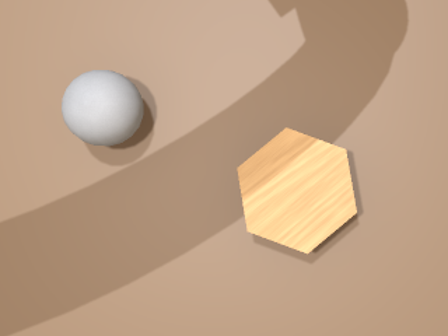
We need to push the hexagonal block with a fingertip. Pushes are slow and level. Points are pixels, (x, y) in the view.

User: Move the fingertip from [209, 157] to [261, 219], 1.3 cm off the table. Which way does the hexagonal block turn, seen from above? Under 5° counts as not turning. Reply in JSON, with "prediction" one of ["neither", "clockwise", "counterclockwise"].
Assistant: {"prediction": "counterclockwise"}
